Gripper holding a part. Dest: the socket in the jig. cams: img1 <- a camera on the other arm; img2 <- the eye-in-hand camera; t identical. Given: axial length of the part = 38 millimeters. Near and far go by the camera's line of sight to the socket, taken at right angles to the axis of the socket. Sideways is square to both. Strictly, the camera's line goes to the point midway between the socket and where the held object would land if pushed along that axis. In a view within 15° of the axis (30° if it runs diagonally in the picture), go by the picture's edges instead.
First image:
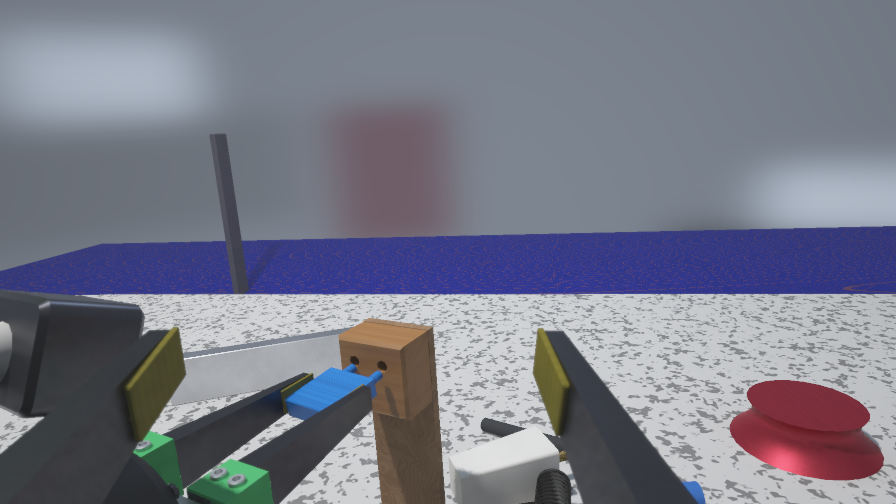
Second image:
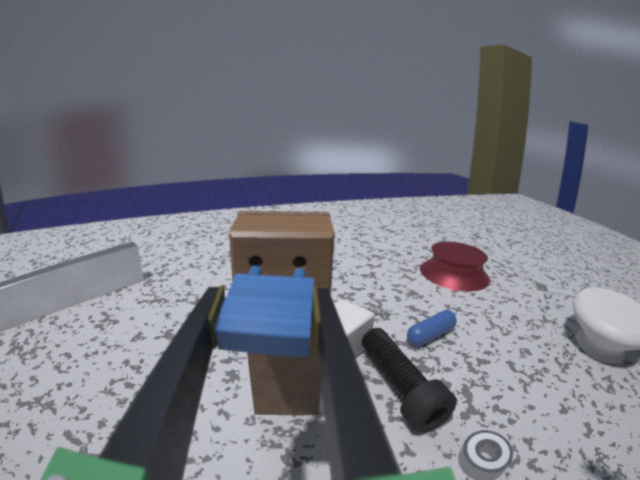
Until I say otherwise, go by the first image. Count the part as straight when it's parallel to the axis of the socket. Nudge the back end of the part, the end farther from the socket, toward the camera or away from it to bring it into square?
Toward the camera
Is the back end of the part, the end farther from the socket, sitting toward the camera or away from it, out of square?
Away from it
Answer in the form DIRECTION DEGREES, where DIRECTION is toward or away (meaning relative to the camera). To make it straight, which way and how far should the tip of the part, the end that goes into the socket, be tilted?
away 8
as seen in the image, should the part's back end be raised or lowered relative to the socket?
it should be raised.
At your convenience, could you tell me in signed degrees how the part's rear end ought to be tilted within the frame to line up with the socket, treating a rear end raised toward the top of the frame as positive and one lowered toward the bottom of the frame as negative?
+3°
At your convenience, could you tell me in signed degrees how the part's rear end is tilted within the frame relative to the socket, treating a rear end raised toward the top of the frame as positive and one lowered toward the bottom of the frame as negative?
-3°
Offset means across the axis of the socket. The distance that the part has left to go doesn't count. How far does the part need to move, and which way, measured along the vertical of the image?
2 mm toward the top
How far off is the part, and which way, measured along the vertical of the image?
2 mm toward the bottom
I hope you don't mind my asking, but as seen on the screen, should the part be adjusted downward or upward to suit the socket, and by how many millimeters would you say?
Upward, 2 mm
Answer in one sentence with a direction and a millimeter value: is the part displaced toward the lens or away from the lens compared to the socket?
It is displaced 1 mm away from the lens.
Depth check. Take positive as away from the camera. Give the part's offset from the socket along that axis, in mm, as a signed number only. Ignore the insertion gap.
+1
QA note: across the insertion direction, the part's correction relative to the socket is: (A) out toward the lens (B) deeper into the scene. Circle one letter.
A
